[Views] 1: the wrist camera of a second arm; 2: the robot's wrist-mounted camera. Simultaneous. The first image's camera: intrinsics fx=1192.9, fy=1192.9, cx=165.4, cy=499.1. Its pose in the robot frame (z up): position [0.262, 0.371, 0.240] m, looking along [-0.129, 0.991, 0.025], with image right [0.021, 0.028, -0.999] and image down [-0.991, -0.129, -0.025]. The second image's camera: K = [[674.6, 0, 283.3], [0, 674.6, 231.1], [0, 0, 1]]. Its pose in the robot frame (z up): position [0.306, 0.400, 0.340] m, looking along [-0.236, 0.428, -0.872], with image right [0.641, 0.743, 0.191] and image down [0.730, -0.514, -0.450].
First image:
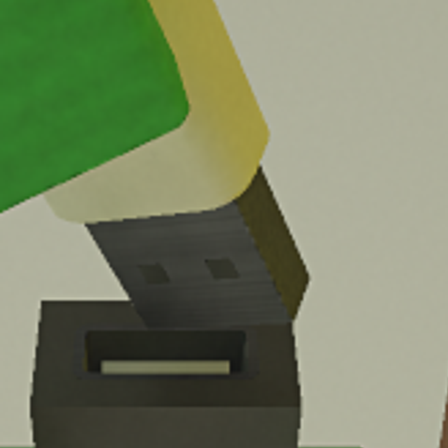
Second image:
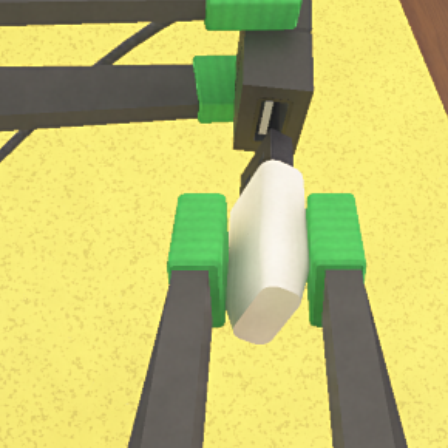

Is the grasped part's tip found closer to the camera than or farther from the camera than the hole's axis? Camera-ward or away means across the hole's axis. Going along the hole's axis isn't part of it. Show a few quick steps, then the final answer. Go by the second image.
The second image: tip at [265, 157], hole at [270, 122]
The first image: tip at [228, 305], hole at [165, 351]
Let g be the gap along the axis, d the offset away from the second image's camera, and s the offset to the right in the second image
s ≈ -0.8 mm
In the second image it looks 6.3 mm out along the axis: 0.81 g + 0.59 d = 6.3
In the first image it looks 4.5 mm across the axis (right is positive): 0.99 d - 0.13 s = 4.5
Solving: g = 4.5 mm, d = 4.4 mm
Answer: Farther
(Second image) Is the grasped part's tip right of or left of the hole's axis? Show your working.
Tip at [265, 157], hole at [270, 122]
Gap along the axis ≈ 4.6 mm
Pushed straight in, it lands at [265, 136]
Its miss has a component of 4.5 px left
Scale that way ≈ 5.45 px/mm
Offset = 4.5 / 5.45 = 0.8 mm
Answer: Left
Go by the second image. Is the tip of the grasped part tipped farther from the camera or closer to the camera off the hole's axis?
Farther
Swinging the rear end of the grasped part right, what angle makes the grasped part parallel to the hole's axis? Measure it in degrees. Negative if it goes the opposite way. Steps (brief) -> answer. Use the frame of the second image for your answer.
Tip at [265, 157]
30 mm back along its center line: [266, 267]
If it were straight, that would be at [263, 311]
The difference has a component of 2.1 px right
At about 6.42 px/mm, that's 2.1 / 6.42 = 0.3 mm
Its rear end leans asin(0.3 / 30) = 1° that way, so its tip points left
Answer: -1
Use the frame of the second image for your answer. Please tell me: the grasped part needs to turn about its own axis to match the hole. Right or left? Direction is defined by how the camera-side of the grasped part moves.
Left
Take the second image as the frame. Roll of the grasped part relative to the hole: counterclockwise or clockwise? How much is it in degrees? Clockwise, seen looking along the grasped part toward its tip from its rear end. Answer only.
21° clockwise
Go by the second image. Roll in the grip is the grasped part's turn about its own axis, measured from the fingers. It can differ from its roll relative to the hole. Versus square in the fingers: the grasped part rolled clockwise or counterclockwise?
Clockwise
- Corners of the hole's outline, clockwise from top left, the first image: [85, 331], [245, 331], [248, 372], [83, 372]
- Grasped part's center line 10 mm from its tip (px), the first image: [172, 200]
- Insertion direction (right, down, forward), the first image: [0.00, 0.67, 0.74]
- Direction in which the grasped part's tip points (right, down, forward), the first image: [0.40, 0.58, 0.71]
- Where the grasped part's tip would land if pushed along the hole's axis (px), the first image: [225, 353]
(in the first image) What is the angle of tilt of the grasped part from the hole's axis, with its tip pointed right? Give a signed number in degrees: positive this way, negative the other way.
24
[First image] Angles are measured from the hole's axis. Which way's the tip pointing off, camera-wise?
Away from the camera.
